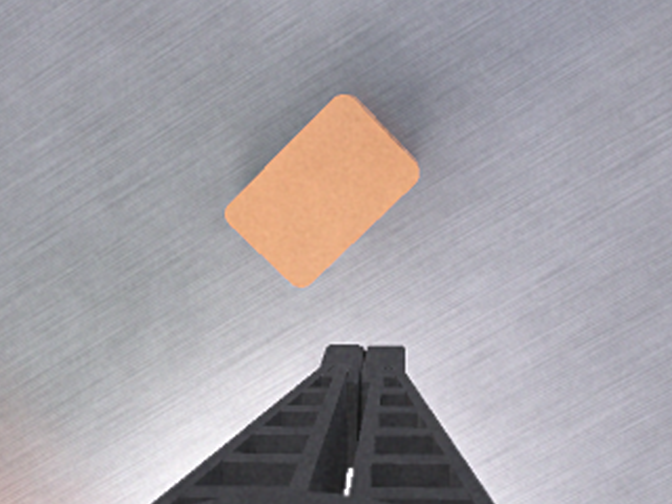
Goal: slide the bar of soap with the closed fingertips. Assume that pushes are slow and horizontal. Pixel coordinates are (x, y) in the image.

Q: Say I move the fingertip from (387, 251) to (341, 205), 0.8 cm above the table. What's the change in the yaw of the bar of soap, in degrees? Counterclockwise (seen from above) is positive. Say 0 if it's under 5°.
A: 0
